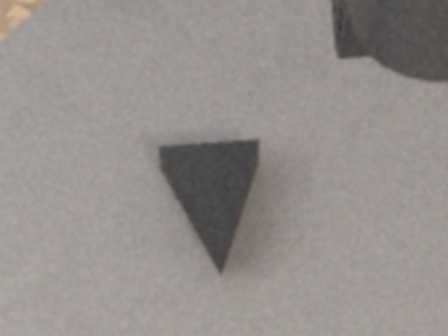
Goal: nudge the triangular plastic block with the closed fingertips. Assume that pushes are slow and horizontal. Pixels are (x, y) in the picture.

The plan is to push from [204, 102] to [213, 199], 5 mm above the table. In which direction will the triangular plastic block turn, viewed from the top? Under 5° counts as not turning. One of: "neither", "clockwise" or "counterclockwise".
neither
